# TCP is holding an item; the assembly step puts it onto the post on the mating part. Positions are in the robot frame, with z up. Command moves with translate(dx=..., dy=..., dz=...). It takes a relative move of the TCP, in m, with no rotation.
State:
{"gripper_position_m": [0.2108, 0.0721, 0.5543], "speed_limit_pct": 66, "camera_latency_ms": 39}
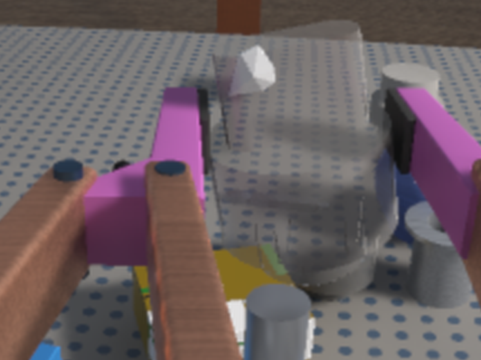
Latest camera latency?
39 ms

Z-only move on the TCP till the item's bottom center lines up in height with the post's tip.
translate(dx=0.0000, dy=0.0000, dz=-0.0123)
